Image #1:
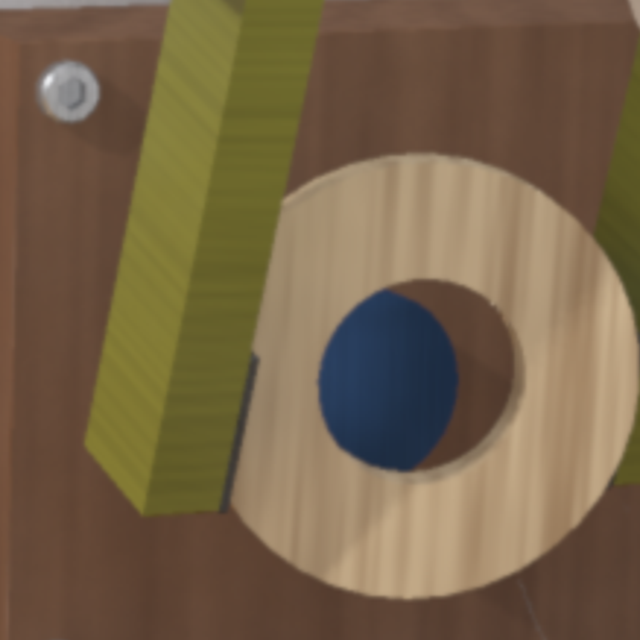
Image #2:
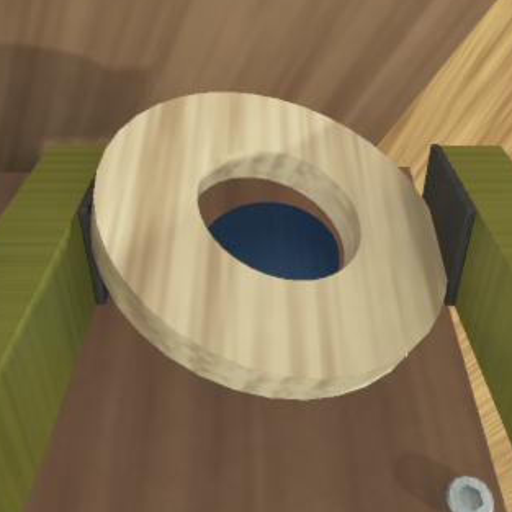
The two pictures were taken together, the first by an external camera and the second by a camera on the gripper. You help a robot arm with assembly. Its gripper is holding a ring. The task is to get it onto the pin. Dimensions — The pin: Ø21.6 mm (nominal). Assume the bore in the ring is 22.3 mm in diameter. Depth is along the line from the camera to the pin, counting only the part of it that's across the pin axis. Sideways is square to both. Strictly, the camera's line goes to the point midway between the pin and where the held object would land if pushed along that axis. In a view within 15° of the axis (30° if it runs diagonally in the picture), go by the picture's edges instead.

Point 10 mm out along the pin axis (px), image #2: (270, 209)
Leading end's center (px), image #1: (412, 370)
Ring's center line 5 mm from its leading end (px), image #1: (421, 380)
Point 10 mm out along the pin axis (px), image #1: (412, 409)
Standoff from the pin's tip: 8.8 mm
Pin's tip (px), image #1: (369, 390)
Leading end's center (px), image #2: (268, 236)
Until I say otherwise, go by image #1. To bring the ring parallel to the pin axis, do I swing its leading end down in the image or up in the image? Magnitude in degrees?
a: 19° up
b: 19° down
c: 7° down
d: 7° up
c
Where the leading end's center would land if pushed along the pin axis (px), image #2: (266, 274)
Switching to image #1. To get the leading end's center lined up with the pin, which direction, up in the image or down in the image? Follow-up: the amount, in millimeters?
3.7 mm down
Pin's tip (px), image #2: (268, 253)
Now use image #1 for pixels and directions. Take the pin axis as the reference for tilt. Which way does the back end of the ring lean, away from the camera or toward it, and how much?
Toward the camera, 15 degrees.
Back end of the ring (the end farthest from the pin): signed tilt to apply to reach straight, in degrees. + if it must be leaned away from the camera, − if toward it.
15°
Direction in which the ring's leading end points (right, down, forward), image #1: [-0.35, -0.19, 0.92]
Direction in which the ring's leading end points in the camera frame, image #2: [-0.28, 0.63, 0.72]
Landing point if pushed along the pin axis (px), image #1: (373, 354)
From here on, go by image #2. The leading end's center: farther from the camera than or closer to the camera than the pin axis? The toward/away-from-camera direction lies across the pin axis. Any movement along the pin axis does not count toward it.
Closer
